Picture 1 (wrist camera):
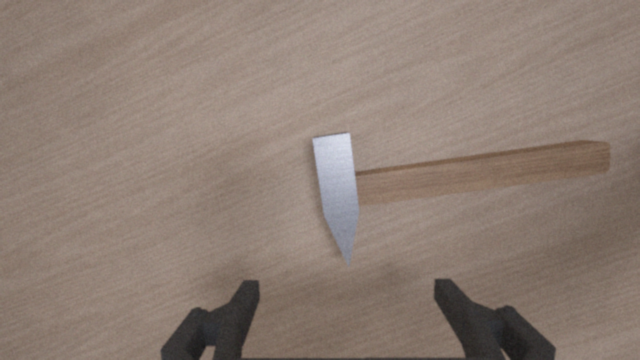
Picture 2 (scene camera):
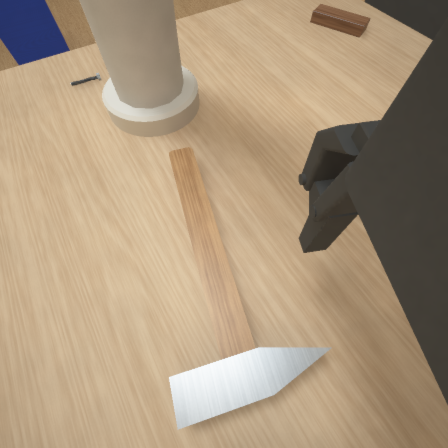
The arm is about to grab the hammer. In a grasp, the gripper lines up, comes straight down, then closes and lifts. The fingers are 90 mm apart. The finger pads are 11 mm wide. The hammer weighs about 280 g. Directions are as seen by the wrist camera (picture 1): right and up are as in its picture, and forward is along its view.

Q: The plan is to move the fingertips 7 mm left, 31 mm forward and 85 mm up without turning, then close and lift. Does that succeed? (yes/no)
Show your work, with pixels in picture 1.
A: Open fingertips: (257, 135) and (403, 133)
Their height above the table: 12 mm
Way in: clear.
The fingers overlap it by 10 mm from their tips.
Width at the pads: 22 mm
Once gripped, the pads press on it head-on.
Weight: about 280 g
Center of mass: (352, 186), 34 mm horizontally from the middle of where it's gripped
The pads can hold that.
Answer: yes

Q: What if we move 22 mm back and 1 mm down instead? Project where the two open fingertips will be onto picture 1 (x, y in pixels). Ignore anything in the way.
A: (249, 309) and (452, 307)

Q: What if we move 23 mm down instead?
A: (259, 333) and (434, 333)
